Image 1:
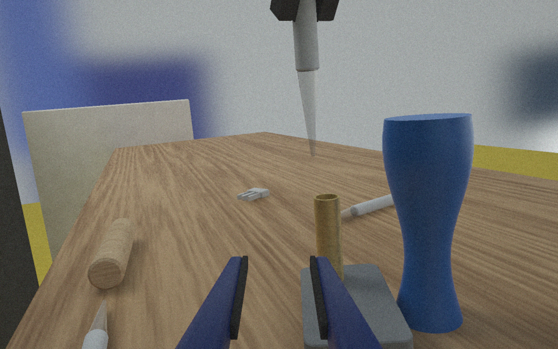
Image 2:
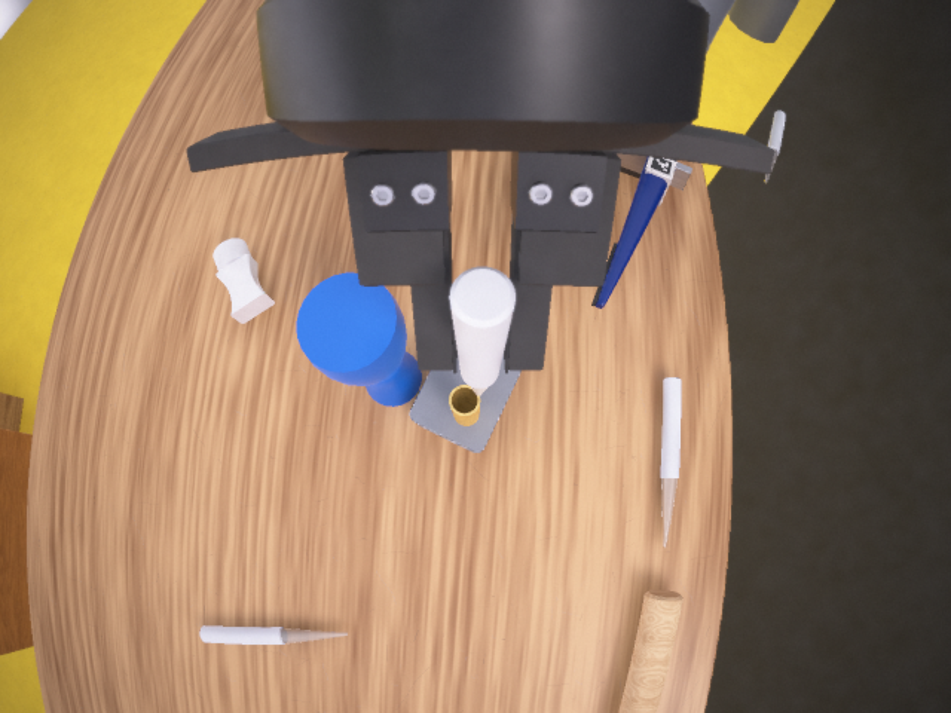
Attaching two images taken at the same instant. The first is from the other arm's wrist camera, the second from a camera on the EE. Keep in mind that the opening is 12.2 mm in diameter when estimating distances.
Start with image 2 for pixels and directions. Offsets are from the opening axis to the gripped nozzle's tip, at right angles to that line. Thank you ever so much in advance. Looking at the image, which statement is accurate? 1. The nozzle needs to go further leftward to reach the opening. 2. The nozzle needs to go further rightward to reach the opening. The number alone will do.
1
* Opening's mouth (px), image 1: (326,196)
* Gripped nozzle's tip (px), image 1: (313,155)
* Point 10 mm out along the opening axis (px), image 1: (325,179)
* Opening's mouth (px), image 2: (464,400)
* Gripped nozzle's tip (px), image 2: (478,393)
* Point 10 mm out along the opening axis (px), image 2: (464,396)
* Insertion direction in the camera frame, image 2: [0.00, 0.24, 0.97]
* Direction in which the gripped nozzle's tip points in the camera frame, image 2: [0.00, 0.24, 0.97]
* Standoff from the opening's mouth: 23.8 mm
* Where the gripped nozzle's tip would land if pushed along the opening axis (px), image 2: (478,402)
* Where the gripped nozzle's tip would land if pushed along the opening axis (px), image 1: (315,198)
